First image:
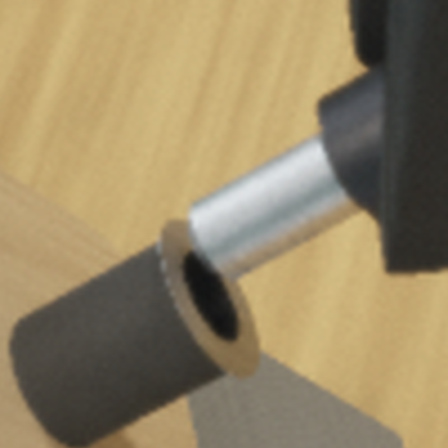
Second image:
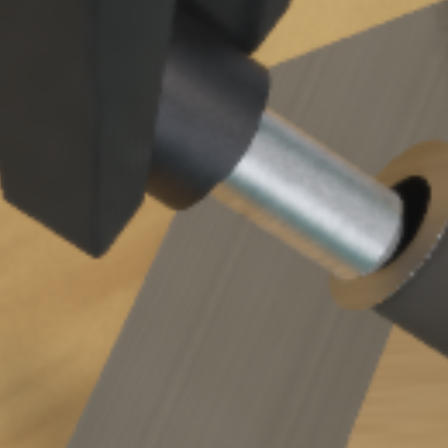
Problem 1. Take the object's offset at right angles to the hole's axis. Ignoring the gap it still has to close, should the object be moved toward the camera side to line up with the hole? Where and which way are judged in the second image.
No
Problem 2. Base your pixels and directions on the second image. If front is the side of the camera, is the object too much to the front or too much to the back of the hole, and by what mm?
Too much to the front, 2.6 mm.
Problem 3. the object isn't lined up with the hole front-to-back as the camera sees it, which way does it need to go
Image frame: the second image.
back, away from the camera
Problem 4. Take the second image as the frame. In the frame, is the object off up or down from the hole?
down
